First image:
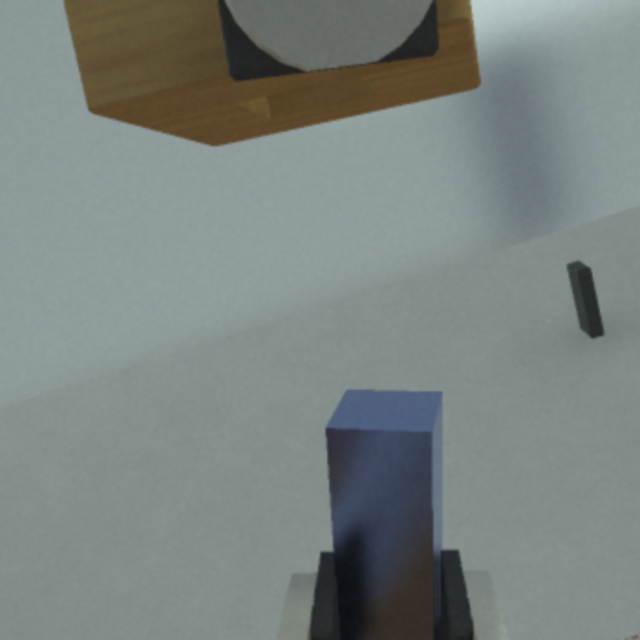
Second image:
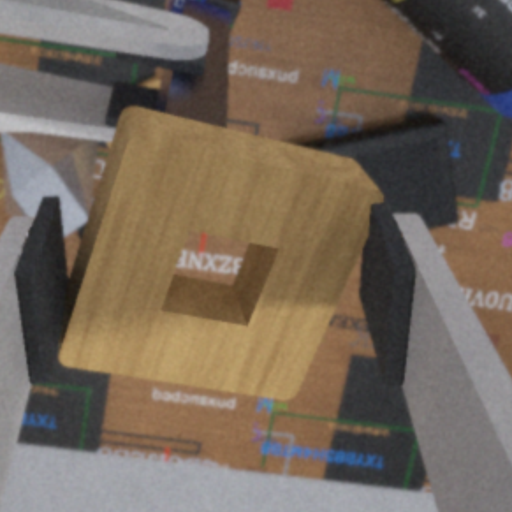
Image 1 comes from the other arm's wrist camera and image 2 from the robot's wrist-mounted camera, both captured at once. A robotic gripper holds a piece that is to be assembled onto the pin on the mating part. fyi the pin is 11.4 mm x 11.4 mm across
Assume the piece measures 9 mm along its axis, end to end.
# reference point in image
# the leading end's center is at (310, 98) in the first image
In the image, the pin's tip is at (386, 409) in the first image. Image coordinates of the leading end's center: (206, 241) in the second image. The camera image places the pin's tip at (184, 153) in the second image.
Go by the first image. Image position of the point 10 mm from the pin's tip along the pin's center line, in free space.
(383, 322)

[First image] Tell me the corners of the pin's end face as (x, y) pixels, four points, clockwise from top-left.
(346, 389), (442, 391), (432, 431), (325, 427)

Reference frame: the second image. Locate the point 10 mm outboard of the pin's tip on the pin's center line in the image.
(180, 185)

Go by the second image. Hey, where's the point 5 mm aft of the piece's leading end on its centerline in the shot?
(213, 261)

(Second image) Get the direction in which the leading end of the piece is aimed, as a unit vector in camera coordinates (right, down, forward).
[-0.14, -0.38, 0.92]

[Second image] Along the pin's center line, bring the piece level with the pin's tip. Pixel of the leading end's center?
(213, 125)

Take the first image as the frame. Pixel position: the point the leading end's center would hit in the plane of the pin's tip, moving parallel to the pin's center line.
(329, 398)

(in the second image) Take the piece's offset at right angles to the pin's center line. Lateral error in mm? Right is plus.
4.5 mm

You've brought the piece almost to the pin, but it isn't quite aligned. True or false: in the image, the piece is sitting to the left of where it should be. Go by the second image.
False

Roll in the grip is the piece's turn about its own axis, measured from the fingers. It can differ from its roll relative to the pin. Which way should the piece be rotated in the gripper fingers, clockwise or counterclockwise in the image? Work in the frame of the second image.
Counterclockwise

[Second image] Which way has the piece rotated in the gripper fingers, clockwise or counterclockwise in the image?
Clockwise

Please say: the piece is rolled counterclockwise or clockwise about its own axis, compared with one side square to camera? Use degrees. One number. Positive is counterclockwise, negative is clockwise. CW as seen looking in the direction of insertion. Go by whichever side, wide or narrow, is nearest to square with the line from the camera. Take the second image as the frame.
-35

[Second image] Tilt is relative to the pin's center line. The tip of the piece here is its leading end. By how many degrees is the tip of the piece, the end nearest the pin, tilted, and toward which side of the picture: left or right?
12° to the left

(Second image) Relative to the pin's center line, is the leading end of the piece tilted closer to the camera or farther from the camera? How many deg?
farther, 6°

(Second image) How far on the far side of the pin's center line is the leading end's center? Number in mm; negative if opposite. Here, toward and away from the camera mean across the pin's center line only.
-6.1

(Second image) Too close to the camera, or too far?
Too close.

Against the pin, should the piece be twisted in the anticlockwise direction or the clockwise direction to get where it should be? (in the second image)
clockwise

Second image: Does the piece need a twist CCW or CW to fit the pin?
It needs a 2° twist CW.

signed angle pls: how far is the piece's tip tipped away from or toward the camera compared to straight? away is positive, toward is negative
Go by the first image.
-12°

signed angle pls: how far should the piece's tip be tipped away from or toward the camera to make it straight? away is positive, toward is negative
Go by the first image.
+12°
